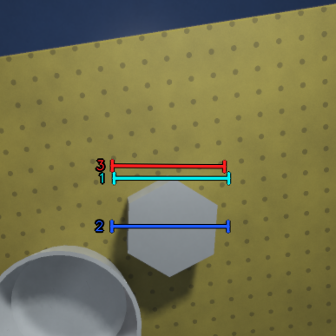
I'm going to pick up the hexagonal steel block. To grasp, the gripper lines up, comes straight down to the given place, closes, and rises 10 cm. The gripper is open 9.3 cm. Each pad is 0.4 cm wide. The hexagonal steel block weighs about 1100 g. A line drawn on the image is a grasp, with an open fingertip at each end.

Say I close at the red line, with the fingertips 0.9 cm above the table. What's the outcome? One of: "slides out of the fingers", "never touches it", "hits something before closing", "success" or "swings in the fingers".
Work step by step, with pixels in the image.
Open fingertips: [112, 165] and [224, 166]
Way in: clear.
Between the pads: nothing. They close 0.6 cm to the side of it.
Answer: never touches it
